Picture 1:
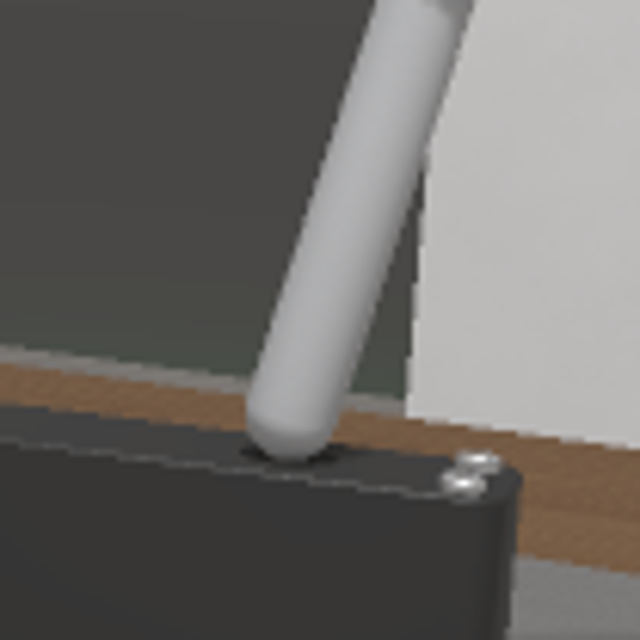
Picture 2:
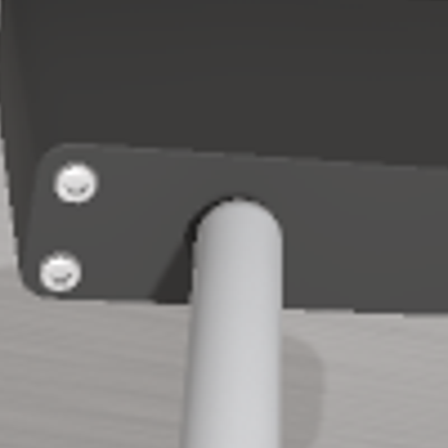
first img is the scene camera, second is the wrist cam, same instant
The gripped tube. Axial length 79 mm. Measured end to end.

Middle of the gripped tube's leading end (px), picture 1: (277, 455)
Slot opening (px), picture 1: (288, 455)
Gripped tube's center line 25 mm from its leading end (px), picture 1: (337, 271)
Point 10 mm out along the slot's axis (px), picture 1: (294, 379)
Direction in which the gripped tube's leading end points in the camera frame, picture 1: [-0.27, 0.95, 0.17]
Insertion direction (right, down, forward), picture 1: [-0.05, 0.99, 0.13]
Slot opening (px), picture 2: (228, 235)
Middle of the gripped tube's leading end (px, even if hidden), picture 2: (240, 218)
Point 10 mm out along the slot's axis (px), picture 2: (243, 279)
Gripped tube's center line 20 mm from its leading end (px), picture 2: (235, 309)
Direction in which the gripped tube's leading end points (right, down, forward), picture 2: [0.06, -0.58, 0.81]
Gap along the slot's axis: 0.4 mm
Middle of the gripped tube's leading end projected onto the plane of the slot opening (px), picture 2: (239, 216)
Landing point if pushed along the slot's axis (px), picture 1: (277, 459)

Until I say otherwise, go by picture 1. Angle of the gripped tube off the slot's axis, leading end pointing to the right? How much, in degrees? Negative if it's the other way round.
-13

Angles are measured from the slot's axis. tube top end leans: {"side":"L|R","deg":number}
{"side":"R","deg":13}

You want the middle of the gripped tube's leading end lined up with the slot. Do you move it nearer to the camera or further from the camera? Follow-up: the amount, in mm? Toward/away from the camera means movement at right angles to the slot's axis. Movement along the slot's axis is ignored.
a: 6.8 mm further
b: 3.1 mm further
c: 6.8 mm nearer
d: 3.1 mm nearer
b

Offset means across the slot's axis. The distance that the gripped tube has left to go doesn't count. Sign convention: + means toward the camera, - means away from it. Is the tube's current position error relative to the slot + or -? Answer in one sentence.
The error is +.
